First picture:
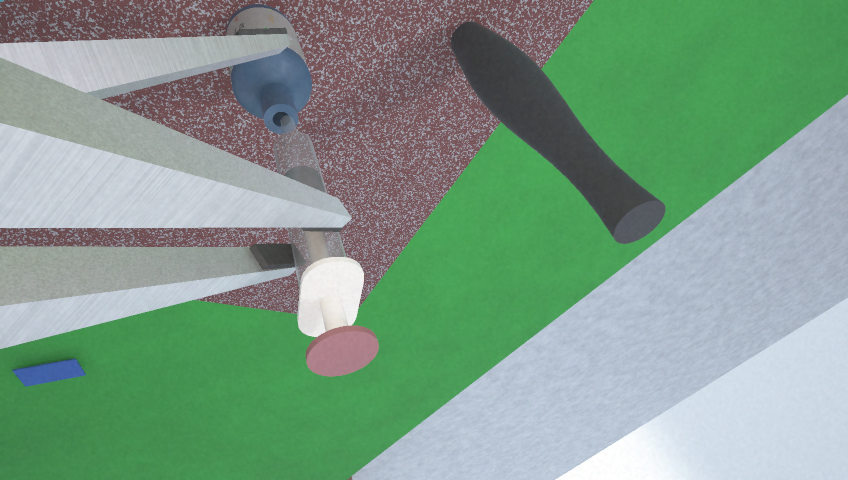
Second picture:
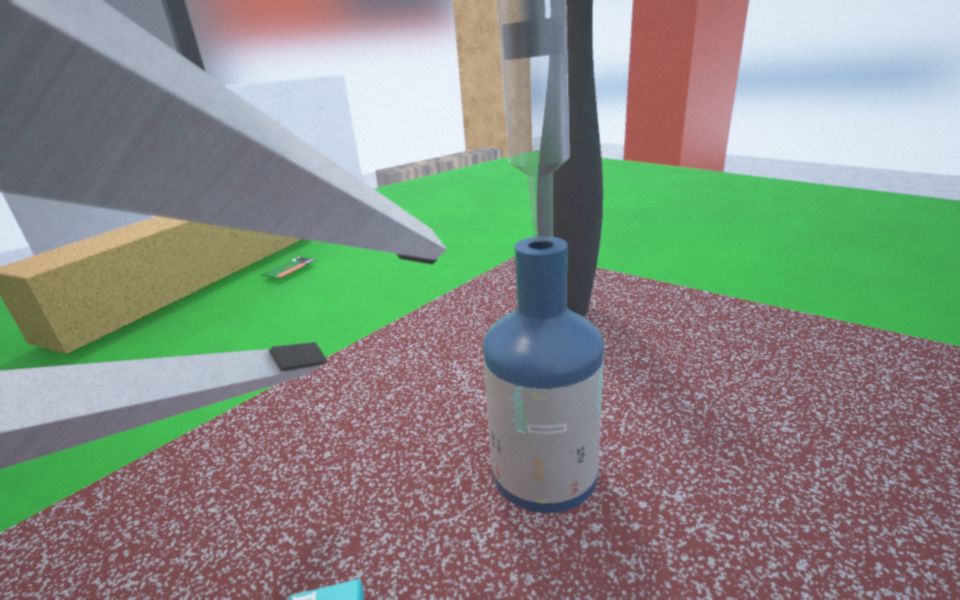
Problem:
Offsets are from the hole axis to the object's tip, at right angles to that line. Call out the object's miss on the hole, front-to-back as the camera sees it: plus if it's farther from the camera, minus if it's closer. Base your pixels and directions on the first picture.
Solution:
+0.6 mm
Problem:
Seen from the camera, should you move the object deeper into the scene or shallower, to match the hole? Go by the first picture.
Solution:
Shallower
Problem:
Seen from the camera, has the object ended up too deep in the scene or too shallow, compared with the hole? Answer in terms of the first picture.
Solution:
Too deep
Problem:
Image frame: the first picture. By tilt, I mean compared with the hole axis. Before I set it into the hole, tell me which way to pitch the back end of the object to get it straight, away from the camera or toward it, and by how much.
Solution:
Away from the camera by 2°
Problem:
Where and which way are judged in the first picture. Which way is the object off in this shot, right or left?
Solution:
It's off to the right.
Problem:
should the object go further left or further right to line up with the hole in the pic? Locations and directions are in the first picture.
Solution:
further left
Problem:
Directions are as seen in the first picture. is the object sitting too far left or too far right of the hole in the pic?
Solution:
too far right
